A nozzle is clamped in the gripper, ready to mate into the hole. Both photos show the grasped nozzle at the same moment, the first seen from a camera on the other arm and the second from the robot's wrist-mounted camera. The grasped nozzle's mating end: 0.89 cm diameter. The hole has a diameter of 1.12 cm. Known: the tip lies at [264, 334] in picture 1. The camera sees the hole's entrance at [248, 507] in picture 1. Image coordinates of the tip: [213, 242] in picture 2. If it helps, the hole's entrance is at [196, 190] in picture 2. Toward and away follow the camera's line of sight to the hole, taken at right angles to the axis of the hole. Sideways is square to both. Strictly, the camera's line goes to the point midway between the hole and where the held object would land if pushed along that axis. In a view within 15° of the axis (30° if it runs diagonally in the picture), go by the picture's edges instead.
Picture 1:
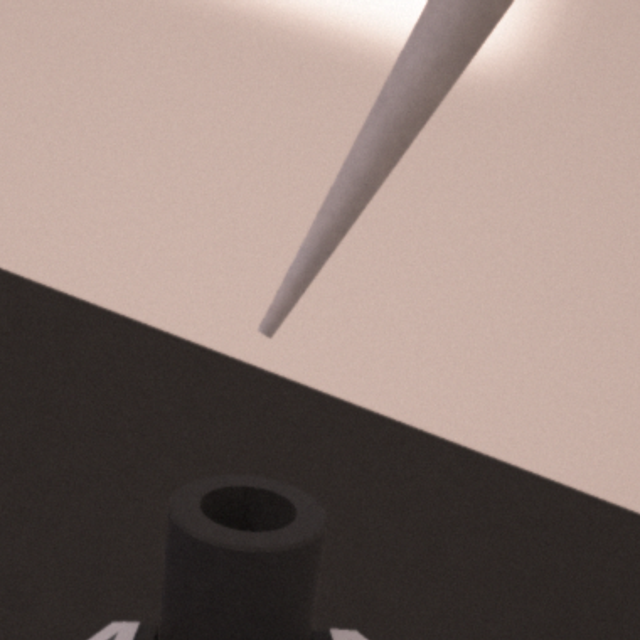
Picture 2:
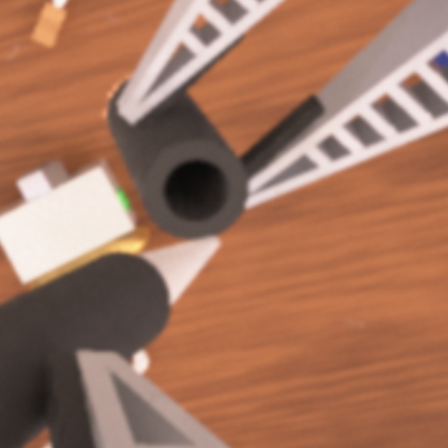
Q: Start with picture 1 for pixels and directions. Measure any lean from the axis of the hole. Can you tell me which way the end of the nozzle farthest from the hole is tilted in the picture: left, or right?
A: Right

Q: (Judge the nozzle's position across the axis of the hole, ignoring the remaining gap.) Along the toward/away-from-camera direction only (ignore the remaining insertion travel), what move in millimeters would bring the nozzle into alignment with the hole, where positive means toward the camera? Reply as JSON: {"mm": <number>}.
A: {"mm": 1.9}

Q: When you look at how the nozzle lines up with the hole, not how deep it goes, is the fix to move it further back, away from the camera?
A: No

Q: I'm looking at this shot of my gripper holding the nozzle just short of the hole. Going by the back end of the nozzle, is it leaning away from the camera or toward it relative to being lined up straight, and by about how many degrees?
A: Away from the camera, 9°

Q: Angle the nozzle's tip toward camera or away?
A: away

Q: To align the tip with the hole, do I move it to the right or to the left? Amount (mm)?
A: right, 0.2 mm
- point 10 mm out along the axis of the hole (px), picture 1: [256, 426]
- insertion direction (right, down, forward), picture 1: [-0.09, 0.94, 0.34]
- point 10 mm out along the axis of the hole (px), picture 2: [208, 210]
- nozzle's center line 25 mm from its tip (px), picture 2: [174, 266]
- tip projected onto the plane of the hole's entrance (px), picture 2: [188, 198]
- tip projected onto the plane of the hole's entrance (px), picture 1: [246, 500]
